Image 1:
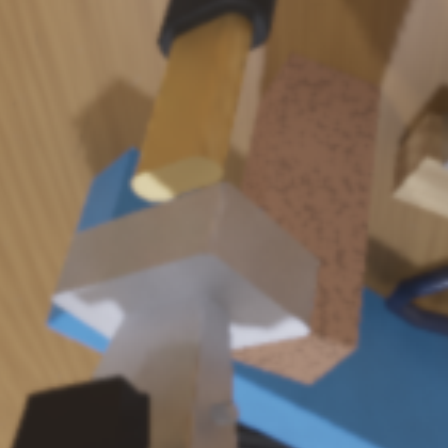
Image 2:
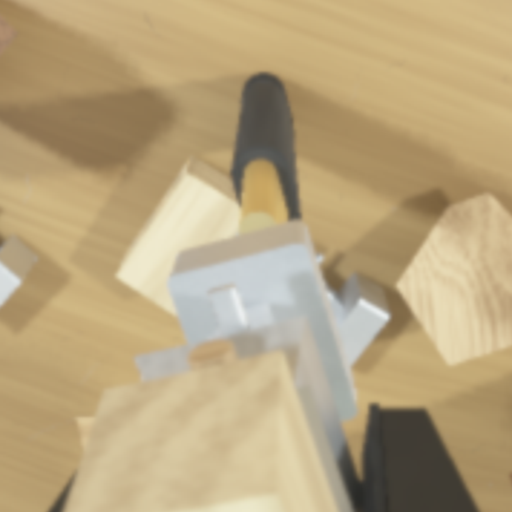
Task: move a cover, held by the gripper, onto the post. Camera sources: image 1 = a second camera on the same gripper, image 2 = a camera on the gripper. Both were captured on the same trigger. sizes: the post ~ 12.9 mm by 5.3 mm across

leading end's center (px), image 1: x=192, y=247
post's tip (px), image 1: x=176, y=179
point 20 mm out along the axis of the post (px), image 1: x=140, y=321
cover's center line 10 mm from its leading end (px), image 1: x=173, y=325
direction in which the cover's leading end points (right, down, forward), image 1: [0.23, -0.82, 0.53]
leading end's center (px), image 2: x=266, y=320
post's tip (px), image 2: x=265, y=255
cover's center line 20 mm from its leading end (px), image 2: x=261, y=400
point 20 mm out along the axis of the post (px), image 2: x=263, y=322
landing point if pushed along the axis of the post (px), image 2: x=267, y=284
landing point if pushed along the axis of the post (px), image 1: x=208, y=173

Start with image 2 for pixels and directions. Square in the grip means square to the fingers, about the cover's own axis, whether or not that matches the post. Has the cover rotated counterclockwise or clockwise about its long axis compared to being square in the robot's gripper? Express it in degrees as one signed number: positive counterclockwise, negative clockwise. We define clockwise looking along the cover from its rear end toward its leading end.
19

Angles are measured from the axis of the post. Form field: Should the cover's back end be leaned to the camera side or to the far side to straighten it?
The back end should be leaned 2° to the far side.

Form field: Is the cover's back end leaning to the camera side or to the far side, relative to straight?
The back end leans 2° to the camera side.

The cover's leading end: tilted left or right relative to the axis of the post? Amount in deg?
1 deg right

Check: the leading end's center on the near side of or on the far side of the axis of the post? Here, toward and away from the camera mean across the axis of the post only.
far side

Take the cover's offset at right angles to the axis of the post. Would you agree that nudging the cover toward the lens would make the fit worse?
No

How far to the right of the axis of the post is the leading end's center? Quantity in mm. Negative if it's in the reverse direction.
0

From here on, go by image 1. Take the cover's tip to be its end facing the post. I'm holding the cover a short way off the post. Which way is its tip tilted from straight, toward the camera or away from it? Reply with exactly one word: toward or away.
toward
